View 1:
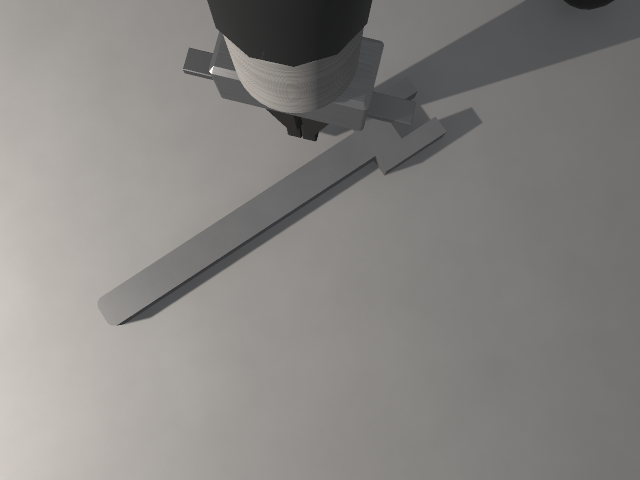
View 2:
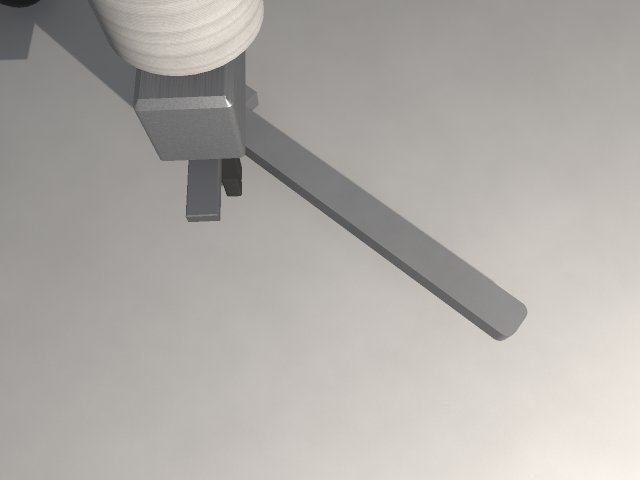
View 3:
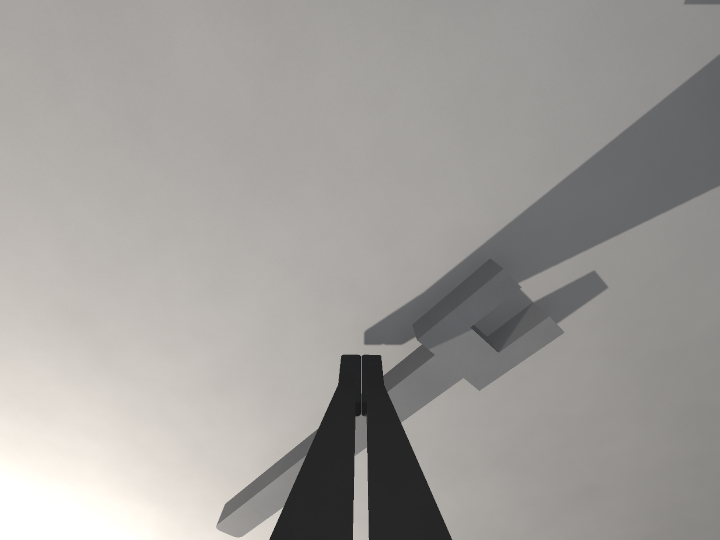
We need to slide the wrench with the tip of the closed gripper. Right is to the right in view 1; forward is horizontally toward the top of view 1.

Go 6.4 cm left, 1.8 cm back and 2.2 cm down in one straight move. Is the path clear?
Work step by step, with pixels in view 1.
Path of the gripper's tip: (303, 132) to (215, 165)
Height above the table: 0.7 cm to -1.5 cm
After 2.4 cm, a finger hits the table at (275, 139).
Answer: No.
